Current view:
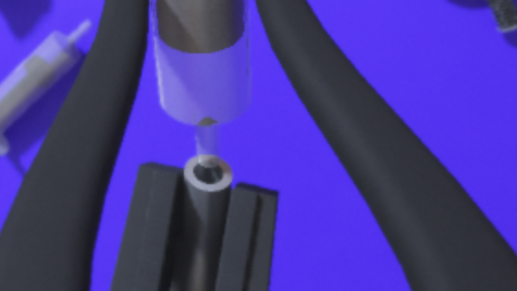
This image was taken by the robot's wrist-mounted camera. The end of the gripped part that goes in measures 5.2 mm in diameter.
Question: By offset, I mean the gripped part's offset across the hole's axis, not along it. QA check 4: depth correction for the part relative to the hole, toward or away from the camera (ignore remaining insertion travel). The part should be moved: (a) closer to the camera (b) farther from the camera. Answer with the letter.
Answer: a
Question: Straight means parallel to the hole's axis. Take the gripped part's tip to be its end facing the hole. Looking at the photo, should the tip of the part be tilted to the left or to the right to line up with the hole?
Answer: To the left.
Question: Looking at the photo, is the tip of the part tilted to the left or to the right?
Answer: To the right.
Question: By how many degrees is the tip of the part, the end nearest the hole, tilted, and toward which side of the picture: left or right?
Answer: 6° to the right
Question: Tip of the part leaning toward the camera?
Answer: Yes
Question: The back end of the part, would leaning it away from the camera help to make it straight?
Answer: No
